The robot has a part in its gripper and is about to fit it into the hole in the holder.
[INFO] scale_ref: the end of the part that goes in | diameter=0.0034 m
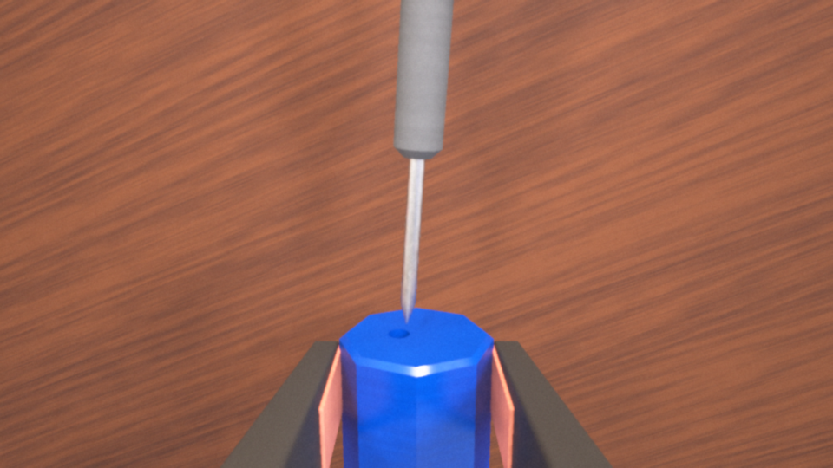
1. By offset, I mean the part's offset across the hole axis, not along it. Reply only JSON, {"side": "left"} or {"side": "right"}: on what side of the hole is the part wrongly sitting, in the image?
{"side": "right"}
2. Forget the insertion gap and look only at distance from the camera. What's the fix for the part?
Move it away from the camera.
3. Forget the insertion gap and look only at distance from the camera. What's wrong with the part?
Too close to the camera.
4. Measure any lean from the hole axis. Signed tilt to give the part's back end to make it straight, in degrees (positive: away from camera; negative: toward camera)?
+2°
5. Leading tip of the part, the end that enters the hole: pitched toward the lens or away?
Away
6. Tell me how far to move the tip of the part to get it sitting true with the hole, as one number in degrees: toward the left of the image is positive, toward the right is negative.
-4°
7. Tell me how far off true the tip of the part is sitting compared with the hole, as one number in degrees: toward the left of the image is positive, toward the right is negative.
4°
